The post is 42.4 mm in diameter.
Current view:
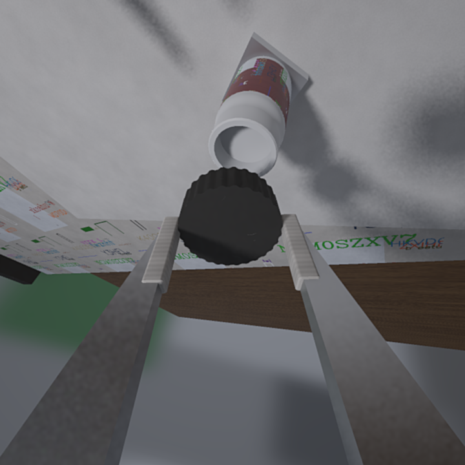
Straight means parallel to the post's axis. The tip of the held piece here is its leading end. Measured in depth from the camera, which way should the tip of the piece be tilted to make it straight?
Toward the camera
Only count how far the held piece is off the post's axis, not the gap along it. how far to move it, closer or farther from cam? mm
closer, 2.0 mm
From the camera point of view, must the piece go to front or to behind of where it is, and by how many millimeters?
To front, 2.0 mm
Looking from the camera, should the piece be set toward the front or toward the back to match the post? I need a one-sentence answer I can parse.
It should be set toward the front.
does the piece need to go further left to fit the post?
yes
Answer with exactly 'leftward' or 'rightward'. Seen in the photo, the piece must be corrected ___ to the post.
leftward
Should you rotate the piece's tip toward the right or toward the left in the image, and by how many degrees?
Toward the right, 10°
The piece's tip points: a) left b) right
a
